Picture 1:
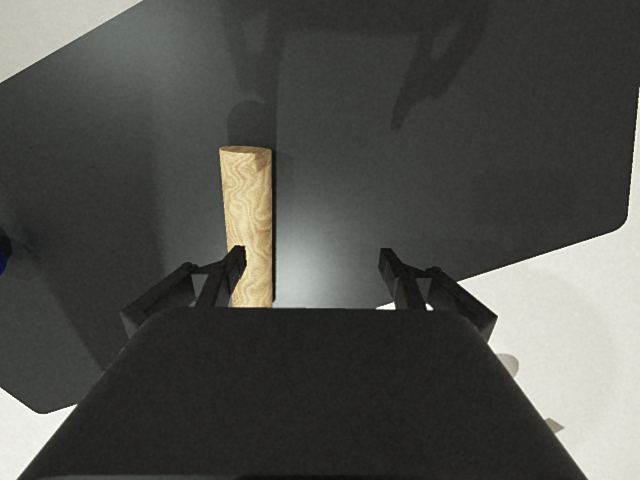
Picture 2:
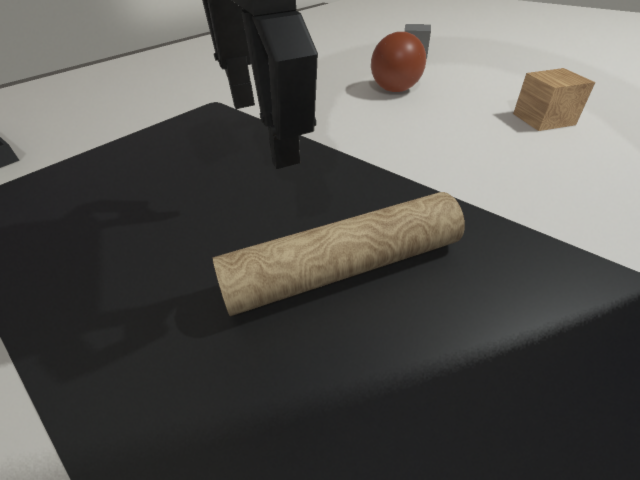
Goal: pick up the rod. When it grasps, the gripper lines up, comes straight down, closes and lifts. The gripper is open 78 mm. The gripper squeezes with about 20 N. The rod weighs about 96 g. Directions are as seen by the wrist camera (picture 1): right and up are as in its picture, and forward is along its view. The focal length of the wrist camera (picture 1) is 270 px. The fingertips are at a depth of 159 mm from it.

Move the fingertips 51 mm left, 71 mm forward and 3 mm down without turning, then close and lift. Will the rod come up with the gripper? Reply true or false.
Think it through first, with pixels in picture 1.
Open fingertips: (208, 254) and (300, 255)
Their height above the table: 20 mm
Way in: clear.
The fingers overlap it by 16 mm from their tips.
Width at the pads: 36 mm
Once gripped, the pads press on it about 5° from head-on.
Weight: about 96 g
Center of mass: (250, 246), 7 mm horizontally from the middle of where it's gripped
The pads can hold that.
Answer: true

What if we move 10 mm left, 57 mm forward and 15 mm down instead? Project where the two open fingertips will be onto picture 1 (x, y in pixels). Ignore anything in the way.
(252, 270) and (350, 272)

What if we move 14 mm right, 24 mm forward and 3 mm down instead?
(277, 258) and (392, 260)

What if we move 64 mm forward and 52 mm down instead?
(267, 313) and (362, 314)
